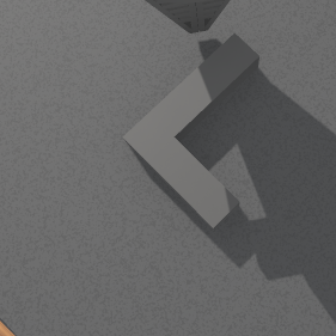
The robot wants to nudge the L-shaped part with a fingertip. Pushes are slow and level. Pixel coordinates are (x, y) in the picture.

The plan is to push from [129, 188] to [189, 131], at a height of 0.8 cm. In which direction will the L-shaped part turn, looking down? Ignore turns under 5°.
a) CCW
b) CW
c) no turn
c
